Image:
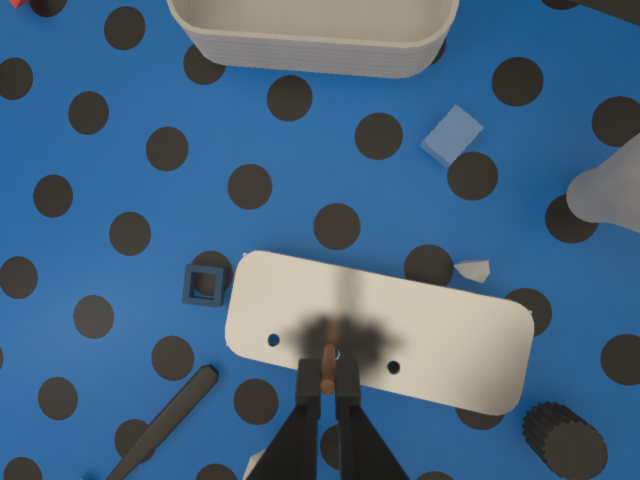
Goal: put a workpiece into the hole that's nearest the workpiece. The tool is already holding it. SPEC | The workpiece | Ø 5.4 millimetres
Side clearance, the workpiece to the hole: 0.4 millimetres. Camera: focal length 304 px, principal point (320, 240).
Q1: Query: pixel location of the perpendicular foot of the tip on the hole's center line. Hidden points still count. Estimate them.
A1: (332, 355)

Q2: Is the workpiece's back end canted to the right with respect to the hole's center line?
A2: yes

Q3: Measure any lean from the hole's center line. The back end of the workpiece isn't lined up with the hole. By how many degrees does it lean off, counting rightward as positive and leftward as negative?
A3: +2°

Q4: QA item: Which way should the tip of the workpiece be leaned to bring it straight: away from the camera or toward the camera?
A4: The tip should be leaned 3° toward the camera.

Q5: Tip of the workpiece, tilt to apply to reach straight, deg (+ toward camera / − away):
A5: 3°

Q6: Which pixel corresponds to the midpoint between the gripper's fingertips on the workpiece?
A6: (328, 371)

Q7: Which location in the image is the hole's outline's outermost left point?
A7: (326, 352)

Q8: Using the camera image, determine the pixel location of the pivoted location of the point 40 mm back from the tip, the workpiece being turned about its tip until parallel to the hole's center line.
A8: (323, 387)

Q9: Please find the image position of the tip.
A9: (329, 349)

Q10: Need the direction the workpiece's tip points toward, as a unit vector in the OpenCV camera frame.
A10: [0.05, 0.05, 1.00]

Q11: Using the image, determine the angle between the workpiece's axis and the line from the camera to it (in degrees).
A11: 17 deg

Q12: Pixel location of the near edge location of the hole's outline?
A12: (333, 347)

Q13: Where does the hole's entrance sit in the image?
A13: (332, 353)

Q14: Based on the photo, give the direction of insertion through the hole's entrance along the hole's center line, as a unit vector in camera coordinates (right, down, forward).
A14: [0.09, 0.00, 1.00]

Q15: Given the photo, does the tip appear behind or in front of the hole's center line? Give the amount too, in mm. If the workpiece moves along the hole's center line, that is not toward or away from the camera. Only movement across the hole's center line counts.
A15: in front, 3 mm

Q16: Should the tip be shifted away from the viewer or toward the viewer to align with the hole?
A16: away

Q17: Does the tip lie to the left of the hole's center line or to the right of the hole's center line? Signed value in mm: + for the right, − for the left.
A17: -2

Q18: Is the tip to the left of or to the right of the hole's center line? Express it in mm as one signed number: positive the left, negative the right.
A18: 2

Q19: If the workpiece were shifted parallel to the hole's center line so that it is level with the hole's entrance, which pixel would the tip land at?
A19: (330, 347)
